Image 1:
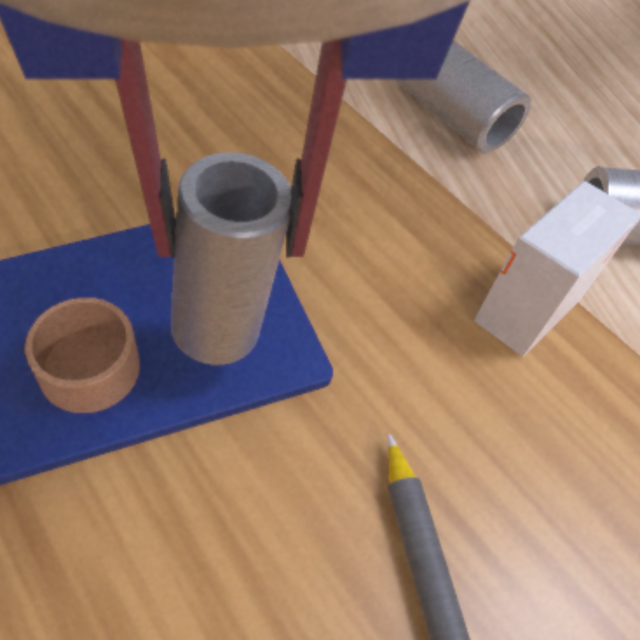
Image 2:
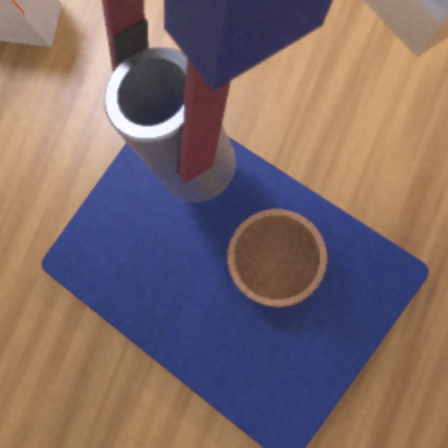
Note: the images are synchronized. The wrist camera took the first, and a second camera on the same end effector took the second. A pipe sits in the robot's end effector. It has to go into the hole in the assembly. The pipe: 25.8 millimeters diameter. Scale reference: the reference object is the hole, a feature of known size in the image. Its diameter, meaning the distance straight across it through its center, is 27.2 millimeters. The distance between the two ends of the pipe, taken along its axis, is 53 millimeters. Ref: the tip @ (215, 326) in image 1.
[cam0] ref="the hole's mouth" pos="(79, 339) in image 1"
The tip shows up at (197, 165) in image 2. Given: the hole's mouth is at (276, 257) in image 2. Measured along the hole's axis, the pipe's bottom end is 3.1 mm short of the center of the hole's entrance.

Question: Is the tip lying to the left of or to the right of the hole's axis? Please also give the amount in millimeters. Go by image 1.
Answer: Right, 39.1 mm

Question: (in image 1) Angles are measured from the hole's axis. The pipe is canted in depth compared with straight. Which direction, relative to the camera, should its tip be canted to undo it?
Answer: Toward the camera

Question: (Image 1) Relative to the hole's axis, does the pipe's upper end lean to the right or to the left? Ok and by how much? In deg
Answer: Right, 6°

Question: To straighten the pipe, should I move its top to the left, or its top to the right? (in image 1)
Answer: Top to the left

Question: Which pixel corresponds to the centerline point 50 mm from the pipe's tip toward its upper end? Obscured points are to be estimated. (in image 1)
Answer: (234, 202)

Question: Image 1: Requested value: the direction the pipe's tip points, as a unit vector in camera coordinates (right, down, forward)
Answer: [-0.11, 0.53, 0.84]

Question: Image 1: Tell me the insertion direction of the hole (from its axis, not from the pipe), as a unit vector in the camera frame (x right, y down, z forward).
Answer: [0.00, 0.55, 0.84]

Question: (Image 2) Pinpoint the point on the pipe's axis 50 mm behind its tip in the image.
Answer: (155, 98)

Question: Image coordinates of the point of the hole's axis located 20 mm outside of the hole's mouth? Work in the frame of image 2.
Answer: (274, 250)

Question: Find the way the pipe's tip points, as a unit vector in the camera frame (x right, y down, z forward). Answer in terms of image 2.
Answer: [0.27, 0.25, 0.93]

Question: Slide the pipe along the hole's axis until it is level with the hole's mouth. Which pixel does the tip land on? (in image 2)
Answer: (198, 167)

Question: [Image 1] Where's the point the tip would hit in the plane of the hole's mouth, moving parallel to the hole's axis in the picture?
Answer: (215, 332)

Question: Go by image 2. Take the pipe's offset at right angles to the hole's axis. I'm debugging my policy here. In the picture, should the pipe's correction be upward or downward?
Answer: Downward
